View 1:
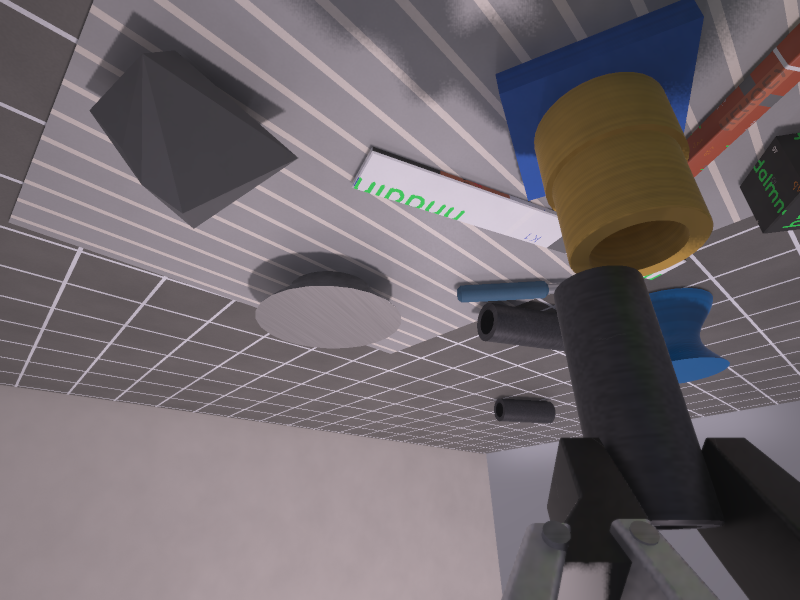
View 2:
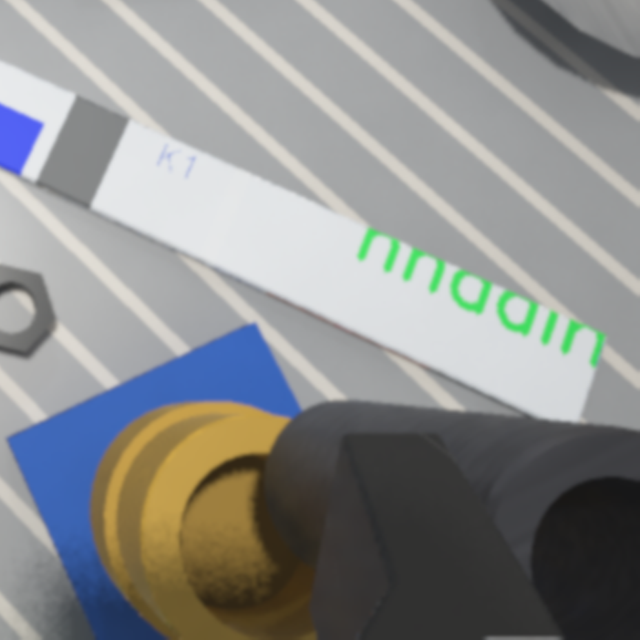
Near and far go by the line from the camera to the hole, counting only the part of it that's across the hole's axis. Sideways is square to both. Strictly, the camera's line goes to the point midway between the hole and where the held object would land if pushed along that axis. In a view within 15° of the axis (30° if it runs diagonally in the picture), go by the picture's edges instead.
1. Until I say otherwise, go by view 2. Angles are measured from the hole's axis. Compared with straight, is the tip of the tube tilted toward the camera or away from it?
The tip is tilted 2° toward the camera.

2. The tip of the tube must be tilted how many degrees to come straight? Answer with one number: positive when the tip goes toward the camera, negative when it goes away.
-2°

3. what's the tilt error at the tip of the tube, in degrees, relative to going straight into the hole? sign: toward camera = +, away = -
+2°

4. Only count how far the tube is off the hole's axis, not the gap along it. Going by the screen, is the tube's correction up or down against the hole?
The correction is down on the screen.

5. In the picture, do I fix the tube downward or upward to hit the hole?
Fix it downward in the picture.

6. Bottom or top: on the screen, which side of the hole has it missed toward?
top

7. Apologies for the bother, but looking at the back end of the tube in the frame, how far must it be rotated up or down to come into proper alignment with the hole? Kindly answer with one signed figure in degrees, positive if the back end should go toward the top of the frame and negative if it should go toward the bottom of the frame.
+2°

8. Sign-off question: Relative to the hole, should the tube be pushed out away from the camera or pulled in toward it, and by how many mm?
In toward the camera, 7.3 mm

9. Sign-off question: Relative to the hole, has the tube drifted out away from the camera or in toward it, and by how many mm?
Out away from the camera, 7.3 mm
